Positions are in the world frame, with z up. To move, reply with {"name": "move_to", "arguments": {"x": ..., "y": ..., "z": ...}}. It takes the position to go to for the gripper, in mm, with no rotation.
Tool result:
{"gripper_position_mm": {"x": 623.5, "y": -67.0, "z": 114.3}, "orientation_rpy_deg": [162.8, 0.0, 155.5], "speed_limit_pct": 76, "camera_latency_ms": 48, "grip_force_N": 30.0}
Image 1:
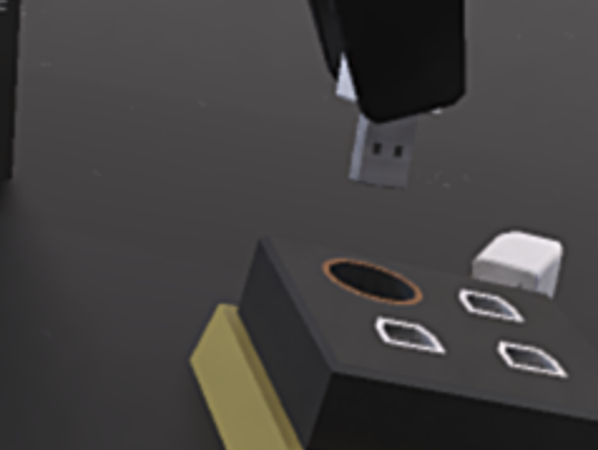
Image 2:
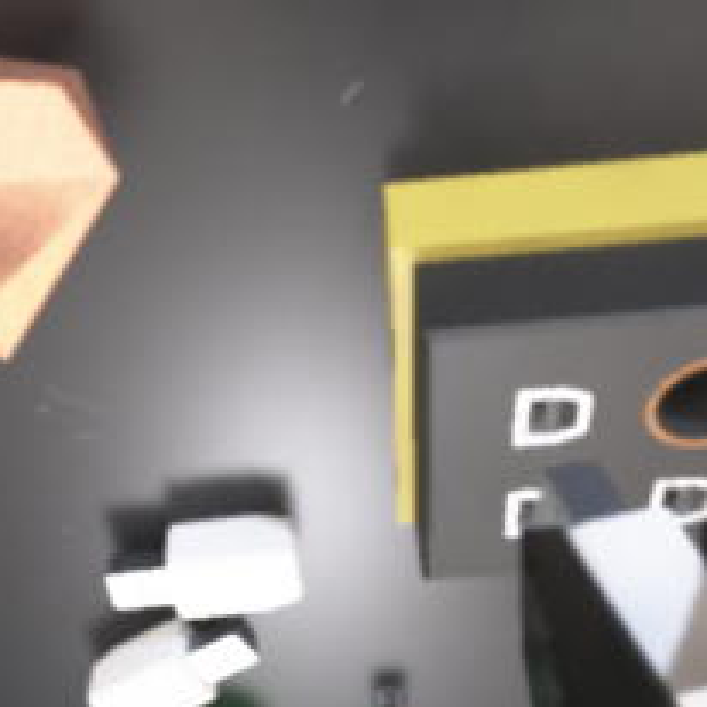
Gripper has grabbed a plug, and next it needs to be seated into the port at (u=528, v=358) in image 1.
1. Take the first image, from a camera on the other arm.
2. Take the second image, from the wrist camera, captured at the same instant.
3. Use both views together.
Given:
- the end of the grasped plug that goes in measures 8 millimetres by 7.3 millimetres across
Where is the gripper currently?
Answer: {"x": 623.5, "y": -67.0, "z": 114.3}
